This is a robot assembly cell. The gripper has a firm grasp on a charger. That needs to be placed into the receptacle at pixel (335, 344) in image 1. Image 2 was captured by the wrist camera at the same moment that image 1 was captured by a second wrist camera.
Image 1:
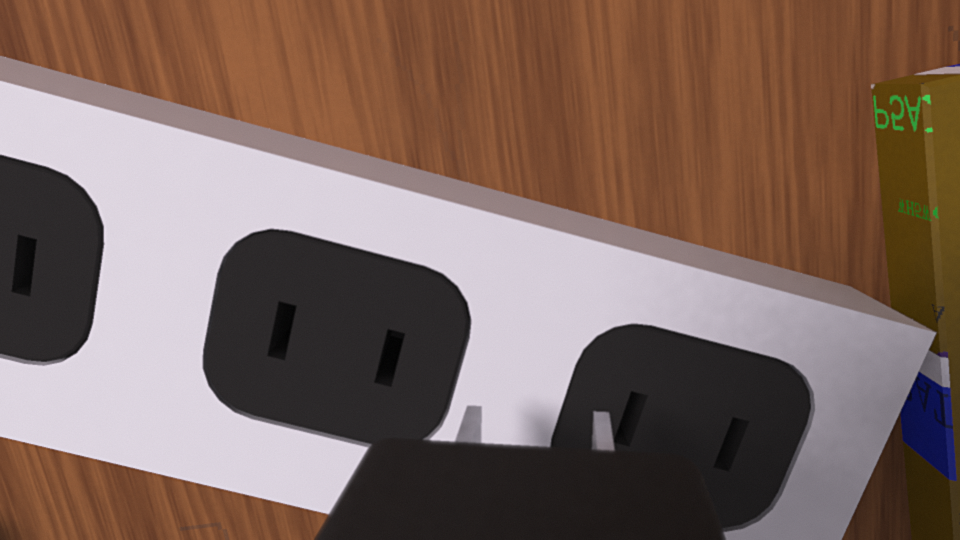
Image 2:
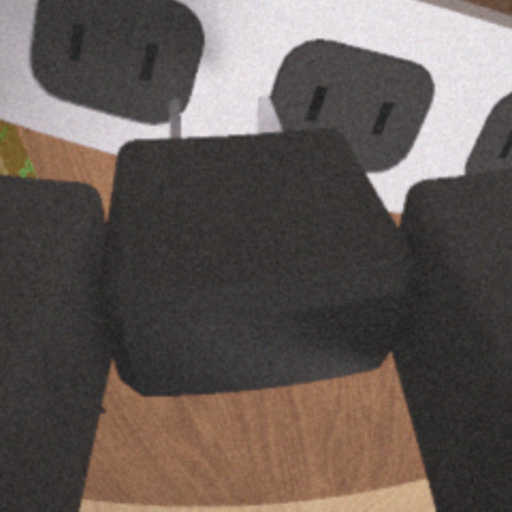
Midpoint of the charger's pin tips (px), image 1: [536, 436]
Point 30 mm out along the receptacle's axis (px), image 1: [256, 487]
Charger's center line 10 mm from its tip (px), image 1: [532, 486]
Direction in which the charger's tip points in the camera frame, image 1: [0.12, -0.21, 0.97]
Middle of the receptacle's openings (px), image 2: [350, 111]
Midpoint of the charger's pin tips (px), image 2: [219, 115]
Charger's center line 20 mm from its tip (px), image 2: [235, 201]
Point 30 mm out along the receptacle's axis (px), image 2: [398, 219]
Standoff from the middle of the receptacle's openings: 11.4 mm
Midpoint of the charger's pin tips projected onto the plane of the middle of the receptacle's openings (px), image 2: [221, 83]
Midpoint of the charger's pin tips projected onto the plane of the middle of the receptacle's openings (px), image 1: [529, 389]
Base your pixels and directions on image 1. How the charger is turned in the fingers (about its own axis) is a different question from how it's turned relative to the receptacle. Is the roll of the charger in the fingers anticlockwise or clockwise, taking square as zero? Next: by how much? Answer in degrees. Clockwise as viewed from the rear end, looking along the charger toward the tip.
0.1° clockwise
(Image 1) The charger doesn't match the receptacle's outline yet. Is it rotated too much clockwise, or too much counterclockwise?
It's rotated too much counterclockwise.
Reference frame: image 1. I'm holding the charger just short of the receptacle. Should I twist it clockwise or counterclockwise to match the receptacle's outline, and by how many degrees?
Clockwise, 15.2 degrees.
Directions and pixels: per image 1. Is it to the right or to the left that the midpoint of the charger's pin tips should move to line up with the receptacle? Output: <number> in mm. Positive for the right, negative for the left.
-23.0
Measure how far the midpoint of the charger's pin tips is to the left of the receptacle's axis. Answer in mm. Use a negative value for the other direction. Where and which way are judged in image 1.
-23.0
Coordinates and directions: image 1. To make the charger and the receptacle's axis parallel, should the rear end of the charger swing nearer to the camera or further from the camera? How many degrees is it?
0.8° further
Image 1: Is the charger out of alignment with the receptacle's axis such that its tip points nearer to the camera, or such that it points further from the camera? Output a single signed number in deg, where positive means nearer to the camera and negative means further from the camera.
-0.8
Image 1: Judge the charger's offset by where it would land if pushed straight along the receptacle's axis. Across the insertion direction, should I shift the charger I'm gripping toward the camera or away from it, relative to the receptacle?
I should shift it toward the camera.
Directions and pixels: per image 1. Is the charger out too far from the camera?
Yes
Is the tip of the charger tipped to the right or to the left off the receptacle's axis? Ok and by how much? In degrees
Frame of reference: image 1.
7.1° right
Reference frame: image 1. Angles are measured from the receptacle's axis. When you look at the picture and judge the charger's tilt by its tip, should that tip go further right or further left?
The tip should go further left.
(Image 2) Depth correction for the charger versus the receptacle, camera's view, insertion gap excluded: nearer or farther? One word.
farther
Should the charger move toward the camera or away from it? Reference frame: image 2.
away
